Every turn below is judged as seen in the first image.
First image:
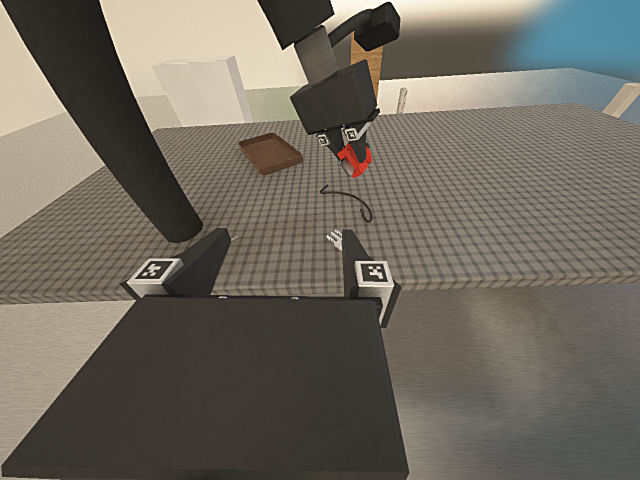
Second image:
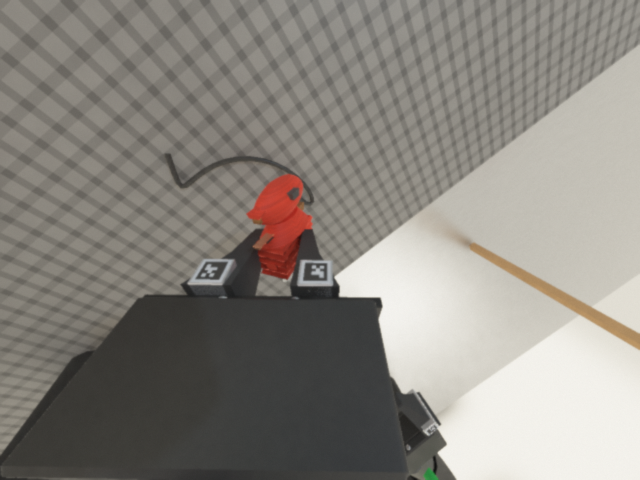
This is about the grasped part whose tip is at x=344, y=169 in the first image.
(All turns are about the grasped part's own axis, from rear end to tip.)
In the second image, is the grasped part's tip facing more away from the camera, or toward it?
Away
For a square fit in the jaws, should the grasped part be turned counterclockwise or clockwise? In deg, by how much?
19° clockwise
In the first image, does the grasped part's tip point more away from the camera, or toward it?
Toward
